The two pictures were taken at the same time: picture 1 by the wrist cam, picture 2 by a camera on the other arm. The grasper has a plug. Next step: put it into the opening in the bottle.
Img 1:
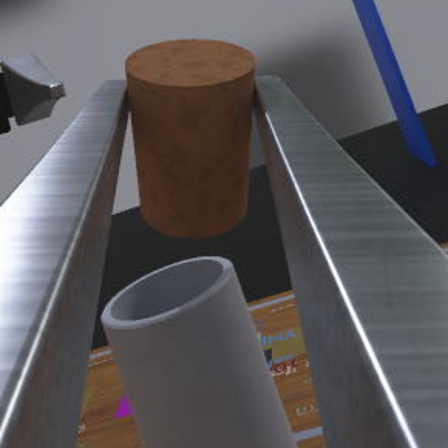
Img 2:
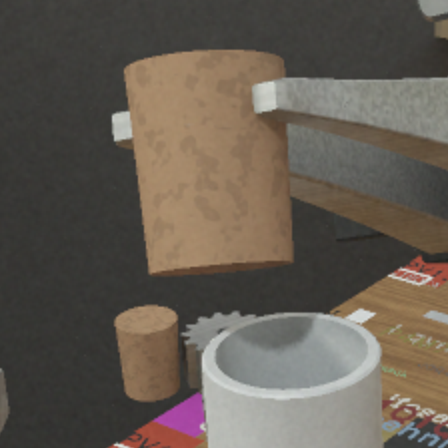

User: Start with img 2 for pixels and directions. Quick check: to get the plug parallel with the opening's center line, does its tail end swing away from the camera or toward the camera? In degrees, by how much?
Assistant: Toward, 28°
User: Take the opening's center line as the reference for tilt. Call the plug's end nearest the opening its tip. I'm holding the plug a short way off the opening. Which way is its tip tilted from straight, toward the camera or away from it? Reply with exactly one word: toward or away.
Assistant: toward
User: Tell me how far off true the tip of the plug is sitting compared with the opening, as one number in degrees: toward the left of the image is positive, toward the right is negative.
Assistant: -2°
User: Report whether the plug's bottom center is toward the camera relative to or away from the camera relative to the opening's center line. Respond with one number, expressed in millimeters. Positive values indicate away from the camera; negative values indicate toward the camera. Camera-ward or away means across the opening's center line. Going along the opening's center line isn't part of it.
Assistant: 4
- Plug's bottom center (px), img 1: (193, 203)
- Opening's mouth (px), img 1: (167, 287)
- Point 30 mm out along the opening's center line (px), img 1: (115, 137)
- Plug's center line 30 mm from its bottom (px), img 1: (190, 60)
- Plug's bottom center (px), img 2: (222, 268)
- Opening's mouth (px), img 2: (291, 351)
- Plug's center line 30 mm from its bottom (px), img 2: (205, 67)
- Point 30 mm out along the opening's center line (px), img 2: (282, 163)
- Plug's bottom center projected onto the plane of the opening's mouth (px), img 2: (227, 344)
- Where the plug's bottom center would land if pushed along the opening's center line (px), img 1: (215, 266)
